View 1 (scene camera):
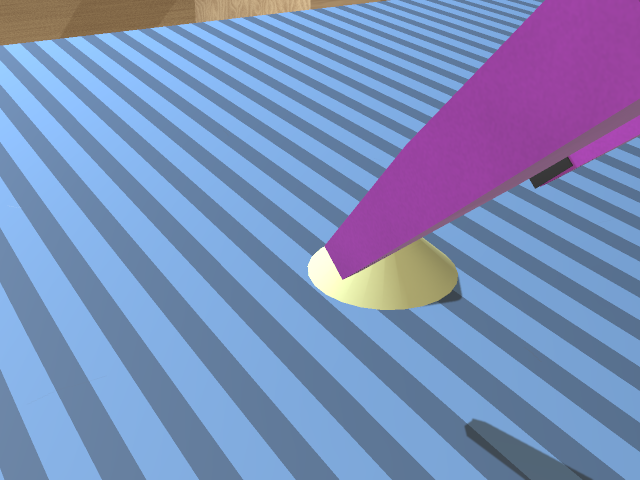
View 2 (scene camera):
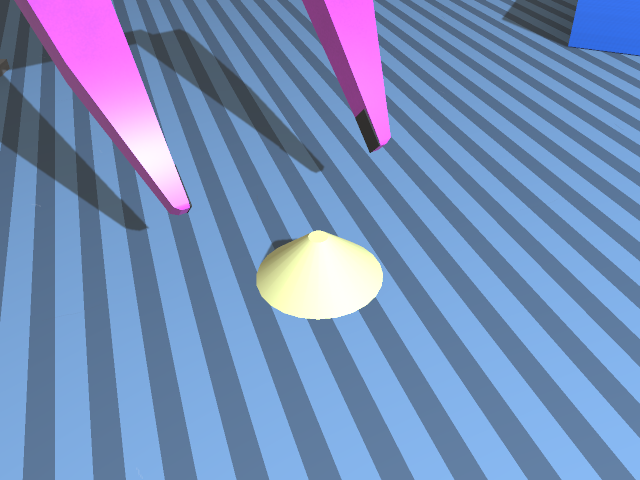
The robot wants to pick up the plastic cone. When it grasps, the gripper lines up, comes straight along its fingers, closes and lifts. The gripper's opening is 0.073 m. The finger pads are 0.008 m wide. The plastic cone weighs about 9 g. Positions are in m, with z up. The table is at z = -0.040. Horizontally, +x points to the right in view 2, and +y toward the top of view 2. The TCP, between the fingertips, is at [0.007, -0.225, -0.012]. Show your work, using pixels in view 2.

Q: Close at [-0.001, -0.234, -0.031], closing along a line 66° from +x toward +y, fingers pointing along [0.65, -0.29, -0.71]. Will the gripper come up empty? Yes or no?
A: Open fingertips: [213, 301] and [310, 185]
Their height above the table: 0.009 m
Way in: clear.
Between the pads: nothing. They close 0.006 m short of it.
Answer: Yes
